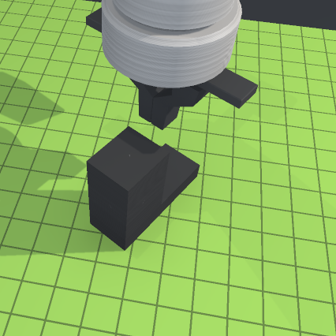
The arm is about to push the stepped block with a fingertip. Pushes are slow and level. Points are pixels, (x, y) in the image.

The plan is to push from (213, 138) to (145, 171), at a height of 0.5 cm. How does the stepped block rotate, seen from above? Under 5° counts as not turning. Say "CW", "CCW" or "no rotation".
CCW
